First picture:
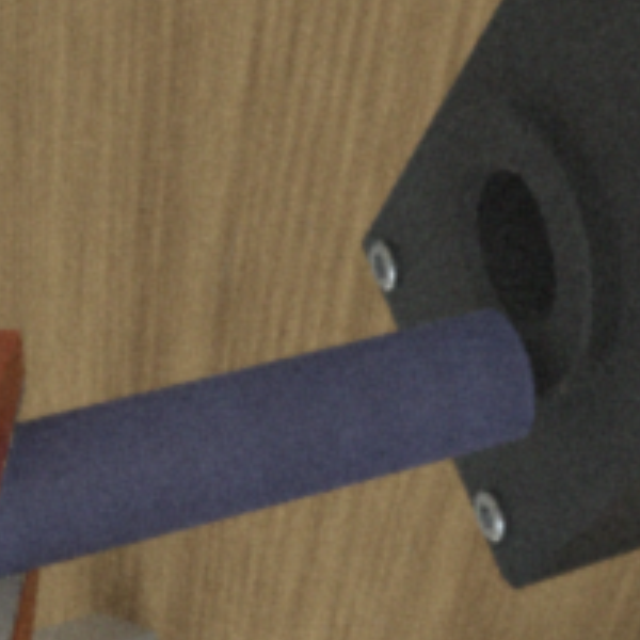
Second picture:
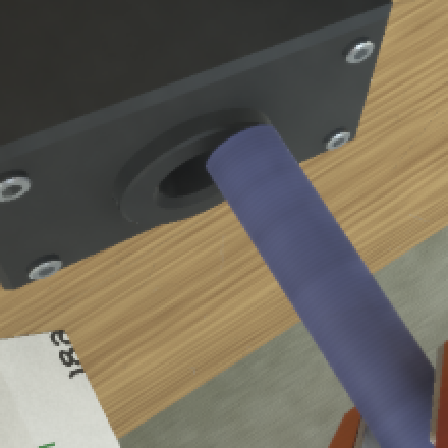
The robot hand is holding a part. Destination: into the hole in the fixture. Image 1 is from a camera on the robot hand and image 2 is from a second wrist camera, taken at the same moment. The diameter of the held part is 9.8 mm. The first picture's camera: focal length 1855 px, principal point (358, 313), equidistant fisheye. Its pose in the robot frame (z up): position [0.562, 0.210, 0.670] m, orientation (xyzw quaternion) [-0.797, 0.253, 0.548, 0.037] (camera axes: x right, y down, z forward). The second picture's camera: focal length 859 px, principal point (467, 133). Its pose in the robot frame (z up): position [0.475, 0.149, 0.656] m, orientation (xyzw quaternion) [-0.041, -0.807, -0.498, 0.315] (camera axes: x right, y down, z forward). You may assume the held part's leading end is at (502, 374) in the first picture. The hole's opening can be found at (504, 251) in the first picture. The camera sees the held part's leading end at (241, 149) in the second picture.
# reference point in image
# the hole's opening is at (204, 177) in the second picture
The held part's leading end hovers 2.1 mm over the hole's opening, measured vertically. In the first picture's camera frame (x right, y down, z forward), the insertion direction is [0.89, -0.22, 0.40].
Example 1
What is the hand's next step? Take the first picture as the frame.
Tilt the part's rear end 3° towards the camera, pivoting on its tip. Shift the part 8.7 mm up in the image and 1.1 mm towards the camera. Then push it straight in.
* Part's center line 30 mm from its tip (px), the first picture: (109, 474)
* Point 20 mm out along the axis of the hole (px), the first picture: (253, 310)
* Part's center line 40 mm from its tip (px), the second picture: (417, 422)
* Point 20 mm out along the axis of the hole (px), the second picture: (276, 303)
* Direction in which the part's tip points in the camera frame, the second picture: [-0.57, -0.77, 0.27]
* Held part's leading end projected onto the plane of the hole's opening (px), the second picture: (234, 136)
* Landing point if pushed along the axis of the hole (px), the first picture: (526, 367)
